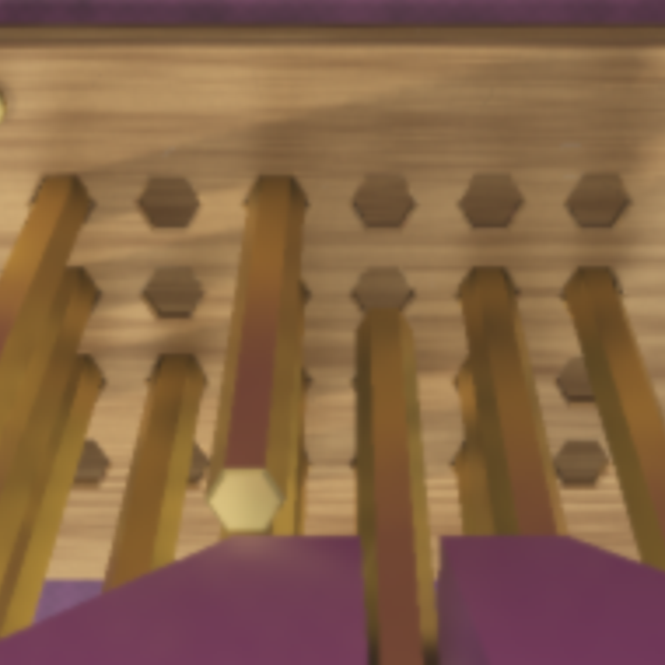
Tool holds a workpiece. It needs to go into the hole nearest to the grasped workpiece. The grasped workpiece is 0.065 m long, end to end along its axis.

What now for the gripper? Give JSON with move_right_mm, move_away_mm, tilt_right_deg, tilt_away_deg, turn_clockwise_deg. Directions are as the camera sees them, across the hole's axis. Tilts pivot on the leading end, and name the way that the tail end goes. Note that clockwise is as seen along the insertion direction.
{"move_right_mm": 0.1, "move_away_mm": 0.1, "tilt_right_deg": 0, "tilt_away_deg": 0, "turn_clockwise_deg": 0}
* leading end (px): x=384, y=330
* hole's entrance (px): x=382, y=294
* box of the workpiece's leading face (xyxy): [356, 307, 411, 353]
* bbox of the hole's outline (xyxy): [353, 269, 411, 319]
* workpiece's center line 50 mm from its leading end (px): x=397, y=625
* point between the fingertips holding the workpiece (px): x=398, y=653
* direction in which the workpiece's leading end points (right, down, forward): [0.00, -0.45, 0.89]
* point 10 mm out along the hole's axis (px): x=384, y=335
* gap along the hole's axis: 9 mm
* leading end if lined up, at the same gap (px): x=384, y=331
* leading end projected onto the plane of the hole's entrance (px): x=382, y=293
